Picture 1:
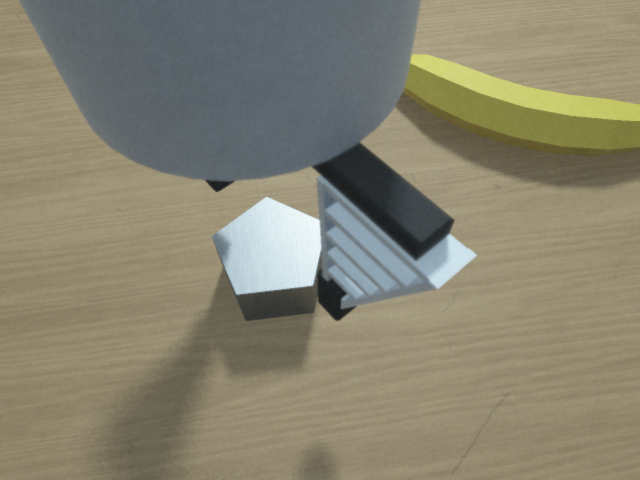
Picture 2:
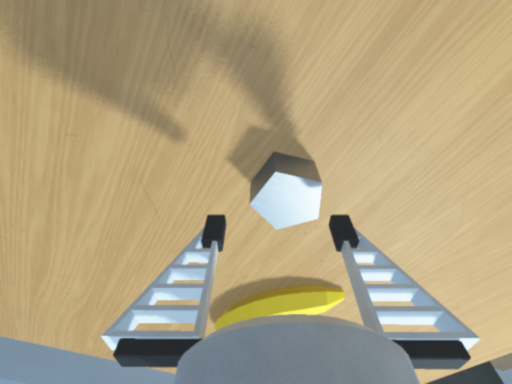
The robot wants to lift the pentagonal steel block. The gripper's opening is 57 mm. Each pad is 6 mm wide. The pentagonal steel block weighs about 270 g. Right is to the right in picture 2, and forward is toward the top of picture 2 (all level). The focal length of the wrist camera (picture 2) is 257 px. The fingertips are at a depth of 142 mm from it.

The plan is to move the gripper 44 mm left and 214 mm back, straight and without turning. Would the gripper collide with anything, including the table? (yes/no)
no

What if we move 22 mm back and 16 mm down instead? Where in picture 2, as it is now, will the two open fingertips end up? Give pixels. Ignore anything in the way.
[230, 228] and [318, 228]

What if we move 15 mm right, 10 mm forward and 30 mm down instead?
[253, 175] and [345, 175]

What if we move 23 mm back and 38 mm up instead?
[221, 308] and [338, 308]
